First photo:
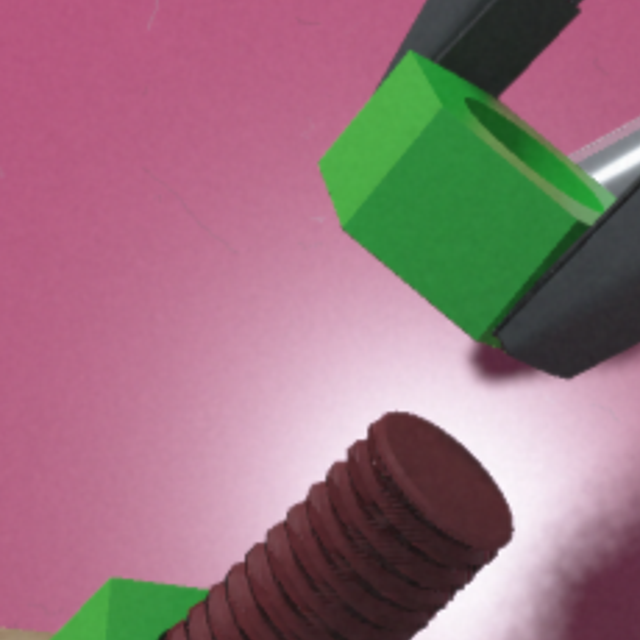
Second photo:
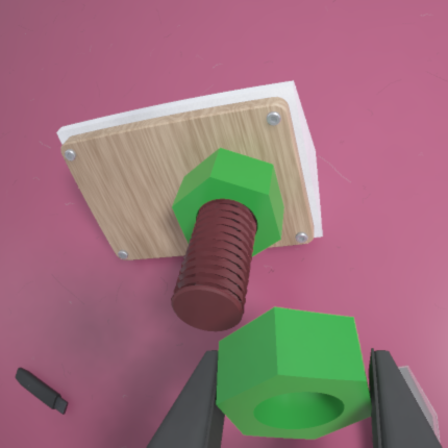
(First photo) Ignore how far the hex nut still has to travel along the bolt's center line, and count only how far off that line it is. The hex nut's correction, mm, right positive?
19.9 mm
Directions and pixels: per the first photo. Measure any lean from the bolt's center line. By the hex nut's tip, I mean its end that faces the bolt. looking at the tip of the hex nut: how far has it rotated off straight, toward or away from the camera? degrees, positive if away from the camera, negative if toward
-4°
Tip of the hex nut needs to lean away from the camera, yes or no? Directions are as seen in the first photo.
Yes
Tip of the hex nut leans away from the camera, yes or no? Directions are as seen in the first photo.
No
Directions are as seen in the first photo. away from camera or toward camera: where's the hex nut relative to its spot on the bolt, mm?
away from camera, 20.0 mm
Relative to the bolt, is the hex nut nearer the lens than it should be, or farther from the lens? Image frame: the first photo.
Farther
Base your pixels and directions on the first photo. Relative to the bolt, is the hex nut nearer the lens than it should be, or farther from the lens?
Farther
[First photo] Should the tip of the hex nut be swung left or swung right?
It should be swung left.
